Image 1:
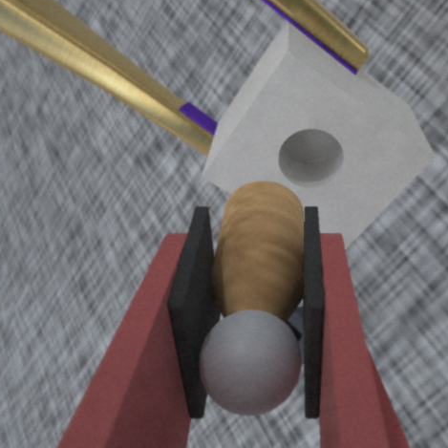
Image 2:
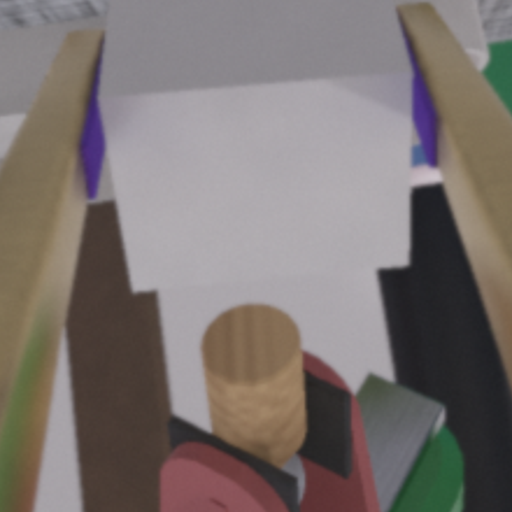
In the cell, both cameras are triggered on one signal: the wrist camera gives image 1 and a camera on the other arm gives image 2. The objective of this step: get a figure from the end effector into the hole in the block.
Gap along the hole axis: 24.7 mm
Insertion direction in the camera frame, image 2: [-0.03, -0.84, -0.55]
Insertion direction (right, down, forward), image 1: [0.00, -0.57, 0.82]
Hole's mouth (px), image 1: (310, 159)
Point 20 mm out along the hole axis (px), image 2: (277, 273)
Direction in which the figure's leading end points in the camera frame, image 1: [0.00, -0.57, 0.82]
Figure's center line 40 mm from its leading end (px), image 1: (248, 386)
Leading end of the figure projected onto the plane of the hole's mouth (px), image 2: (239, 224)
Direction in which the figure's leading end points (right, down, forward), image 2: [-0.03, -0.84, -0.54]
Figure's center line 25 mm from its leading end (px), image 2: (260, 441)
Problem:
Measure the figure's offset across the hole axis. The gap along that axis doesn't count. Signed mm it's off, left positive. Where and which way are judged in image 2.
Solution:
4.9 mm
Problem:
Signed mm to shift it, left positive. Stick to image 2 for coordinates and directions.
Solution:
-4.9 mm
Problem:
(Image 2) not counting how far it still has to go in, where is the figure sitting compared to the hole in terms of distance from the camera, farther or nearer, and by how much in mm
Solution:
nearer, 8.5 mm
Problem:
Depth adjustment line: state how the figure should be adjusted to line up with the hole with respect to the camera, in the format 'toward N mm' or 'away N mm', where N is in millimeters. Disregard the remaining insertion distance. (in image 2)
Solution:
away 8.5 mm
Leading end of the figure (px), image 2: (250, 341)
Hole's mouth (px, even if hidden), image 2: (270, 179)
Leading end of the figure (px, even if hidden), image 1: (264, 213)
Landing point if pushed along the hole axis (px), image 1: (269, 155)
